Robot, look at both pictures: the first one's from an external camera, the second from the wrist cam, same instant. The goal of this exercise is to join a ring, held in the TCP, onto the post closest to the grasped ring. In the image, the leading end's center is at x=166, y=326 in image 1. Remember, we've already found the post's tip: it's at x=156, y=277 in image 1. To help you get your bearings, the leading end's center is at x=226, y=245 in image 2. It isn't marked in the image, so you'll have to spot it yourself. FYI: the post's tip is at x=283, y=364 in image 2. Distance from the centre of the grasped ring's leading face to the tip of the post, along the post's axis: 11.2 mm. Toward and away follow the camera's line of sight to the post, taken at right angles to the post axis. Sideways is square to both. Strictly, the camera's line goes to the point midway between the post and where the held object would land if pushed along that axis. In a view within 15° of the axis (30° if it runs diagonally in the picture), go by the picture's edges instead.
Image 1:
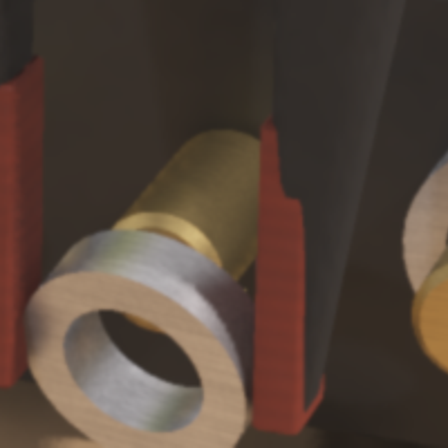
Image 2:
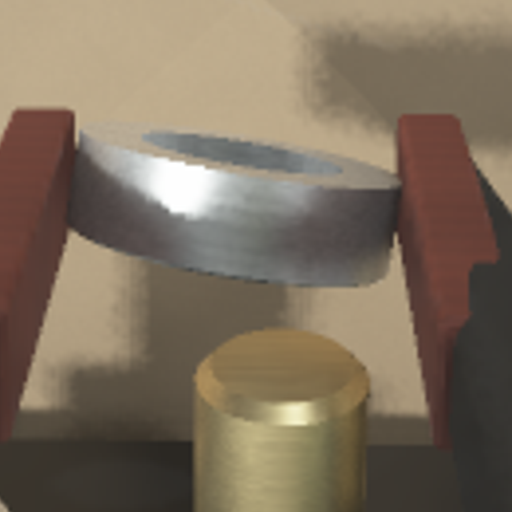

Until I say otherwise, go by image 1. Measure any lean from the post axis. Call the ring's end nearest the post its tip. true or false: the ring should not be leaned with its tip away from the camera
false
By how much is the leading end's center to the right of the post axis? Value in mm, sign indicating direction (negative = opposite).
+4.4
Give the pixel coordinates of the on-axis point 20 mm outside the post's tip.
x=97, y=351
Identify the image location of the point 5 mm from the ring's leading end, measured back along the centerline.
x=145, y=354
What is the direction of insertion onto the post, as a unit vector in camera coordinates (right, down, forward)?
[0.20, -0.33, 0.92]
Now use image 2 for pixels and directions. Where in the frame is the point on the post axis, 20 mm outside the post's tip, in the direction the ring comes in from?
x=287, y=152
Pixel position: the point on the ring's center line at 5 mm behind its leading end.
x=236, y=188
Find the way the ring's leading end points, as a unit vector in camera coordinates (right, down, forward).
[-0.17, 0.99, 0.00]
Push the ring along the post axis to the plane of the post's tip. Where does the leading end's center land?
x=225, y=362
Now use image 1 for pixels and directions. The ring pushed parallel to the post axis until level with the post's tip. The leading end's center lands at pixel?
x=198, y=285
